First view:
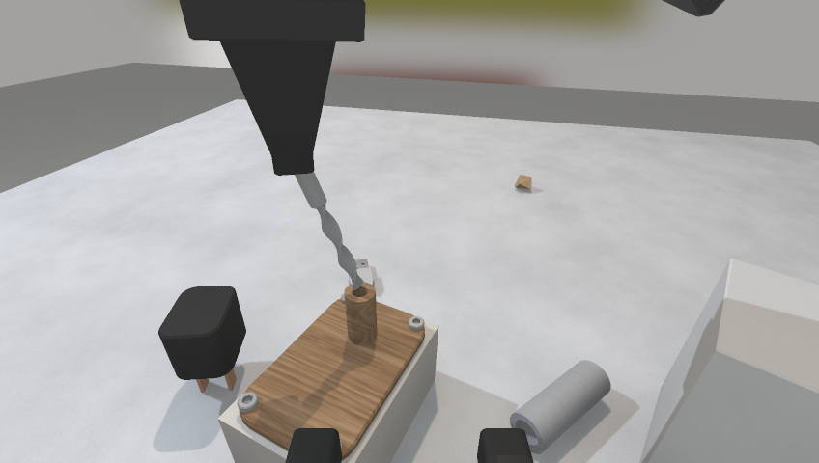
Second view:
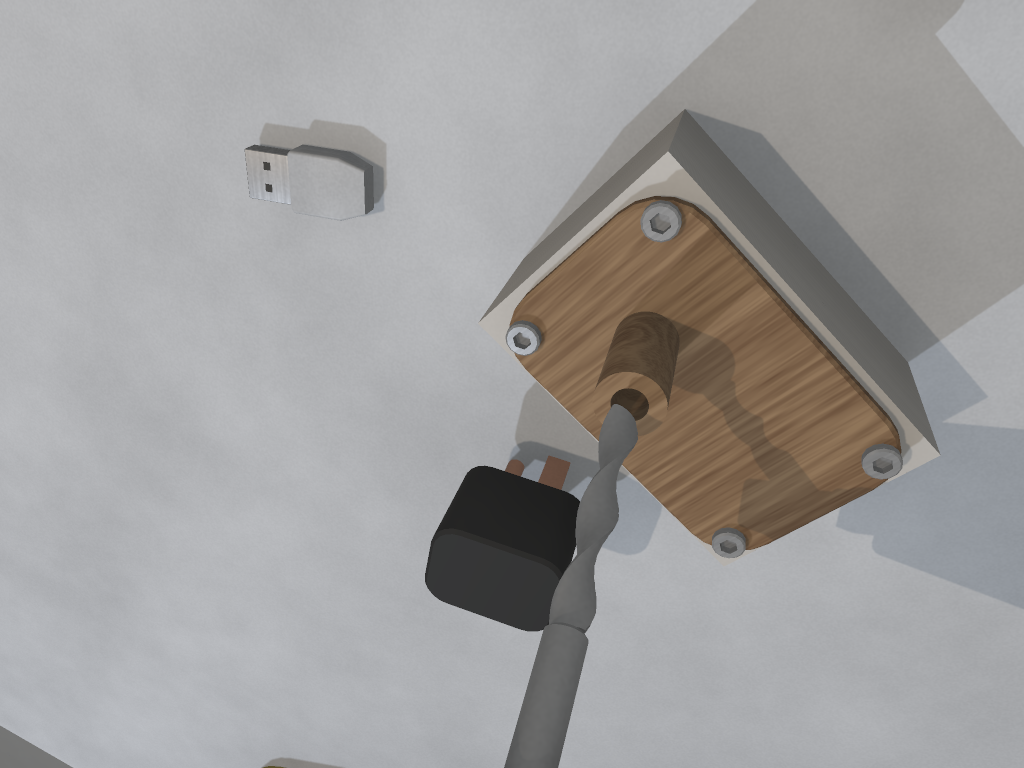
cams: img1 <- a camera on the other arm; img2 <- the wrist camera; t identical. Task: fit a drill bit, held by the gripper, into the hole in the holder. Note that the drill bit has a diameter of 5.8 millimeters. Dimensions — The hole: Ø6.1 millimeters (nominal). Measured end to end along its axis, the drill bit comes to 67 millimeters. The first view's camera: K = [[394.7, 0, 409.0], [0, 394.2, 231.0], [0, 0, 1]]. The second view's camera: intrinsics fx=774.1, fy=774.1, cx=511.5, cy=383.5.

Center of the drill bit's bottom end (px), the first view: (358, 285)
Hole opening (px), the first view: (359, 291)
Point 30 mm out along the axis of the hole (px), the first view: (355, 223)
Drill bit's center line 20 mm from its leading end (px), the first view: (338, 244)
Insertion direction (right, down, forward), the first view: [-0.02, 0.85, 0.52]
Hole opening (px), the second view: (629, 404)
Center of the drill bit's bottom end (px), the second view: (624, 416)
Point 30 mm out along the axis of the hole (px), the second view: (597, 526)
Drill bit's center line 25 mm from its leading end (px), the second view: (588, 552)
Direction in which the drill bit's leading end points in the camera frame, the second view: [0.29, -0.72, 0.64]
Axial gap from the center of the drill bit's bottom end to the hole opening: 0.0028 m
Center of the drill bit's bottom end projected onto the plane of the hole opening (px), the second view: (626, 406)
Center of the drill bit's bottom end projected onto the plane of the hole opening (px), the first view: (358, 291)

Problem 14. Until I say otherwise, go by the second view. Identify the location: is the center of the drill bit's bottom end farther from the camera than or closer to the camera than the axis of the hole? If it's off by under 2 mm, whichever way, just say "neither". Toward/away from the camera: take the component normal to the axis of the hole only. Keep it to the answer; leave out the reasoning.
neither

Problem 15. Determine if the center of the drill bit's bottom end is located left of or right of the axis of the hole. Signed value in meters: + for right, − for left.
-0.0004

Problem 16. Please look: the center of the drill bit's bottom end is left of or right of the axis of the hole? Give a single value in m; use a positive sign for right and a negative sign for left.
-0.0004
